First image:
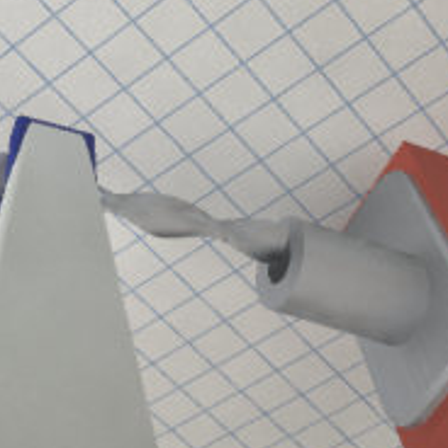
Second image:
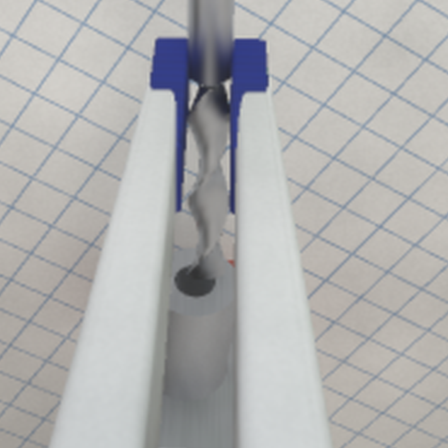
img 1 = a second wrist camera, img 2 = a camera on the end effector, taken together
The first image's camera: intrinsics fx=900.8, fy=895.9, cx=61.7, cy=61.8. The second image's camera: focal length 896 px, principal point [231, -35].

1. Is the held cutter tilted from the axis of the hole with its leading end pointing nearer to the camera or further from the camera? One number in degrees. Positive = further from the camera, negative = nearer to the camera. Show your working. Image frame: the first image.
Leading end at [280, 245]
30 mm back along its center line: [111, 202]
If it were straight, that would be at [115, 193]
The difference has a component of 1.8 px further from the camera
At about 1.62 px/mm, that's 1.8 / 1.62 = 1.1 mm
Its back end leans asin(1.1 / 30) = 2° that way, so its leading end points nearer to the camera
Final answer: -2
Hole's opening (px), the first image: [279, 262]
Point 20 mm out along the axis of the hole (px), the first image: [169, 227]
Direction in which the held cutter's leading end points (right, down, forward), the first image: [0.96, 0.26, 0.14]
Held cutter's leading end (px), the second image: [206, 272]
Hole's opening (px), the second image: [195, 280]
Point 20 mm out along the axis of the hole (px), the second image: [203, 198]
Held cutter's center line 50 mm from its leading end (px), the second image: [210, 46]
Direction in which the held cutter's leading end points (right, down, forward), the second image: [-0.02, 0.88, 0.47]
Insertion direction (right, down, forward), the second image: [-0.09, 0.88, 0.47]
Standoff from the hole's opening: 0.4 mm
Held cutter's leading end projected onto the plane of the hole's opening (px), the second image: [206, 274]
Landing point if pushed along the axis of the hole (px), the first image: [282, 246]
